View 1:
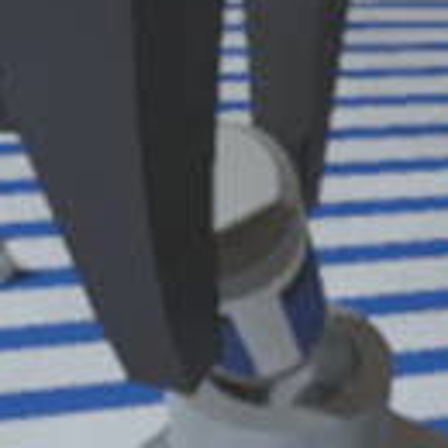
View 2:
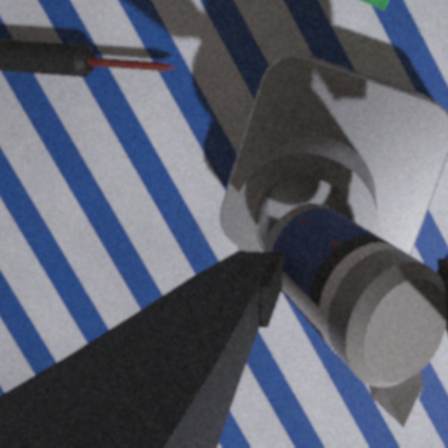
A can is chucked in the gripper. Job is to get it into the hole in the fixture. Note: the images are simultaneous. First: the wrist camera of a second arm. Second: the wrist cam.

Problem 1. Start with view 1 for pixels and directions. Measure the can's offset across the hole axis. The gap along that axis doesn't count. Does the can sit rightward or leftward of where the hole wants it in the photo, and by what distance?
Leftward, 2.6 mm

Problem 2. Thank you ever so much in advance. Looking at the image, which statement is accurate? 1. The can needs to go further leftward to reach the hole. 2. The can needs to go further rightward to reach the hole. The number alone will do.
2

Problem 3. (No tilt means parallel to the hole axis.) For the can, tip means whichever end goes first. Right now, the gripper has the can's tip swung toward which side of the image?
Right

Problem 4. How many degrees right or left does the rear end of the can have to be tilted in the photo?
9° right.

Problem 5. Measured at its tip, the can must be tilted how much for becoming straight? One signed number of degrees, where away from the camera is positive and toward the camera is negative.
-32°

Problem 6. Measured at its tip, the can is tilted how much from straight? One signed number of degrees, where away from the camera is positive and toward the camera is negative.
+32°
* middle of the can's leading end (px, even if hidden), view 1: [263, 324]
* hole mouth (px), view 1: [280, 356]
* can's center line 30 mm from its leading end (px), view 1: [221, 228]
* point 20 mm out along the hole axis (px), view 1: [281, 243]
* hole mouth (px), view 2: [304, 225]
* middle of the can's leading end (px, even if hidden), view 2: [303, 244]
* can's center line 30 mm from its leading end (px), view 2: [375, 304]
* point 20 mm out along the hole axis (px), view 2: [291, 261]
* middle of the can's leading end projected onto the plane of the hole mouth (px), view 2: [306, 235]
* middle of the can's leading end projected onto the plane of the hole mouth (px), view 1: [263, 354]
